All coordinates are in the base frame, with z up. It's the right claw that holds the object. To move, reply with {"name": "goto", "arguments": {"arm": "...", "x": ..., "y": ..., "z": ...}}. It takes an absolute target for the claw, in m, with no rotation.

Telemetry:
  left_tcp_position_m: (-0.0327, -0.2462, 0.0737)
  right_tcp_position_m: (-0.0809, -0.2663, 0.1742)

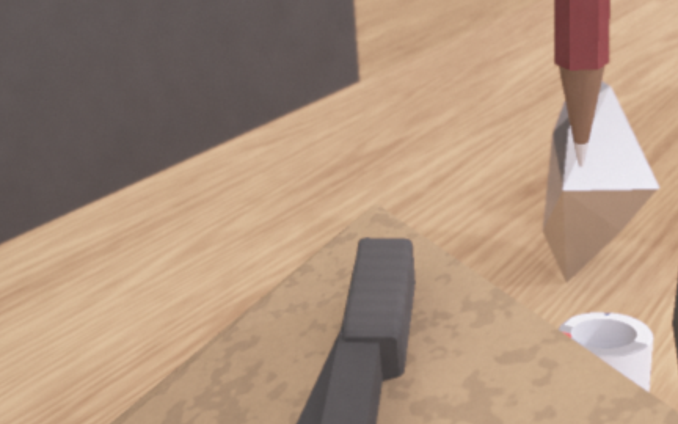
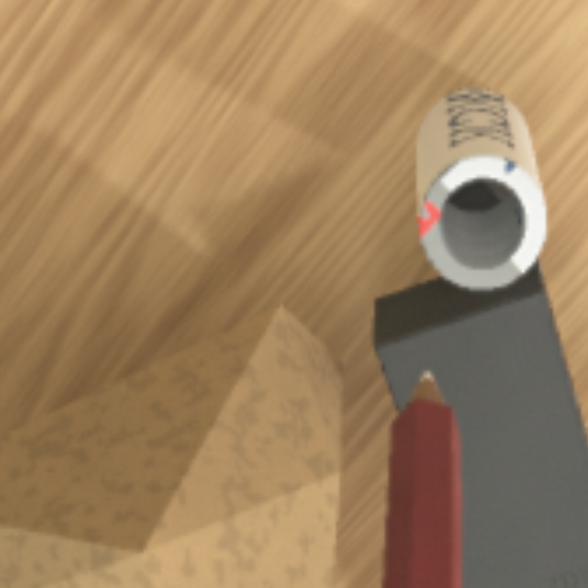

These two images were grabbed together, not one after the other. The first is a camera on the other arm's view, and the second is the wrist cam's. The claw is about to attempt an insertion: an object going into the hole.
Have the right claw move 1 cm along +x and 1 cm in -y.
{"name": "goto", "arguments": {"arm": "right", "x": -0.0709, "y": -0.2763, "z": 0.1742}}
